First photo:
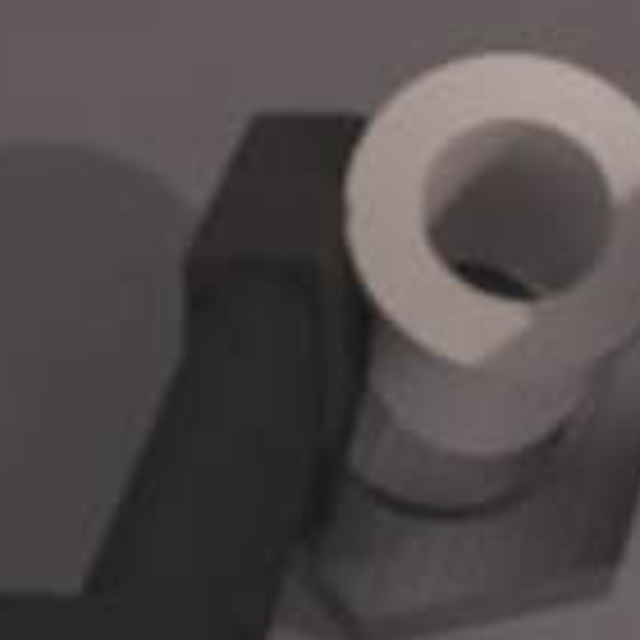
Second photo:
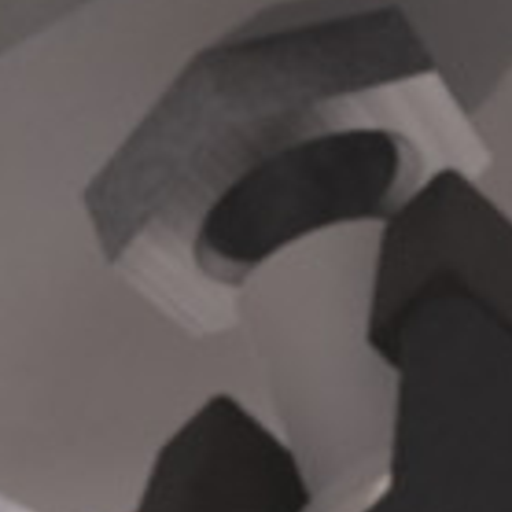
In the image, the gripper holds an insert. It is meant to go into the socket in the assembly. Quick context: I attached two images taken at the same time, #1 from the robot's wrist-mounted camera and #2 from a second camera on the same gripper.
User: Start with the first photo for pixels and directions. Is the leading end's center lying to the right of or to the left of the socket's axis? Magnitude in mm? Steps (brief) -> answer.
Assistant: Leading end at (479, 342), socket at (448, 370)
Gap along the axis ≈ 6.0 mm
Pushed straight in, it lands at (472, 373)
Its miss has a component of 24.2 px right
Scale that way ≈ 13.58 px/mm
Offset = 24.2 / 13.58 = 1.8 mm
Final answer: Right, 1.8 mm
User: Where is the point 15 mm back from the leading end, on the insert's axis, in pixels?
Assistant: (503, 258)
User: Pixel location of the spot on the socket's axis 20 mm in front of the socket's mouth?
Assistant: (468, 259)
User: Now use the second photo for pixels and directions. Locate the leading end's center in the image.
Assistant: (321, 276)
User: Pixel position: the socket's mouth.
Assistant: (310, 210)
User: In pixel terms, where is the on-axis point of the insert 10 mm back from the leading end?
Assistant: (364, 373)
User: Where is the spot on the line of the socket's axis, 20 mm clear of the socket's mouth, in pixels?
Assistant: (404, 399)
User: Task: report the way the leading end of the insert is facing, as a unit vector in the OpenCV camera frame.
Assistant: [-0.40, -0.71, 0.57]
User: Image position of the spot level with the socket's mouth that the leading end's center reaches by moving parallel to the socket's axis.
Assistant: (295, 222)
